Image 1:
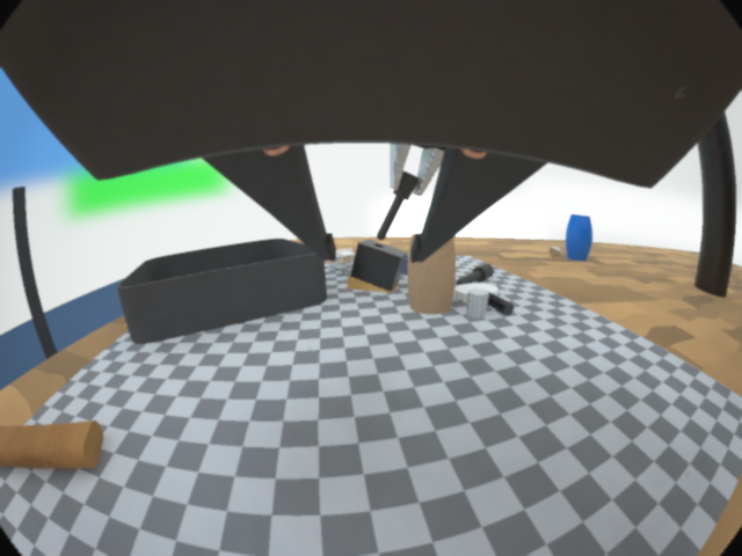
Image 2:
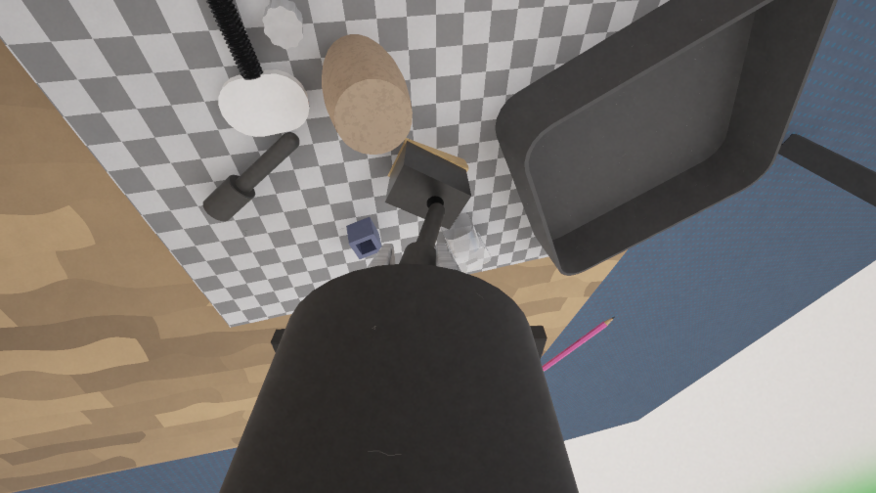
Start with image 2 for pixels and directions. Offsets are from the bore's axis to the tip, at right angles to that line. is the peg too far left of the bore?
no
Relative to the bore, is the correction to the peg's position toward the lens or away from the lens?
Away from the lens
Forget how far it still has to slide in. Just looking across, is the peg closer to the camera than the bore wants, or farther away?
closer
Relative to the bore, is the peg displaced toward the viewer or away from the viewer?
Toward the viewer
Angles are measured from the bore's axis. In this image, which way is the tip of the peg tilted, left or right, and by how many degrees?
Right, 11 degrees
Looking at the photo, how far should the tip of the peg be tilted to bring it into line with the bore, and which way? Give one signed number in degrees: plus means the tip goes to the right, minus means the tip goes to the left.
-11°
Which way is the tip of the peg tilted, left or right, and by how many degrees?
Right, 11 degrees
